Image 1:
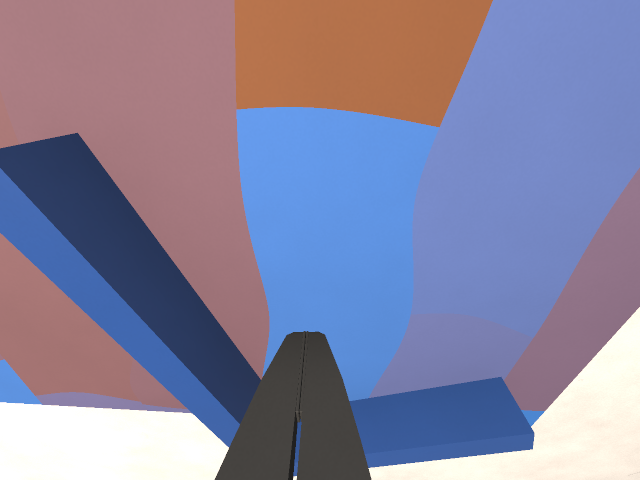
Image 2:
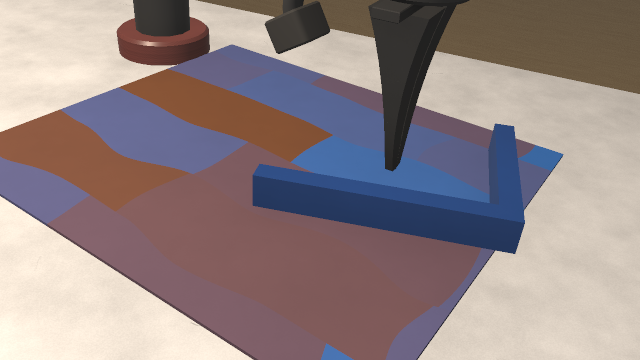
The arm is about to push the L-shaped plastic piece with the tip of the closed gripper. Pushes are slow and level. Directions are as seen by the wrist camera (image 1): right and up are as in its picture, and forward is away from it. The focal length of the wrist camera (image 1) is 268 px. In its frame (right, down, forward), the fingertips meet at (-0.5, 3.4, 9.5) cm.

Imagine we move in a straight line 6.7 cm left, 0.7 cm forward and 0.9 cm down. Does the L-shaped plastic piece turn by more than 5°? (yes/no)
yes
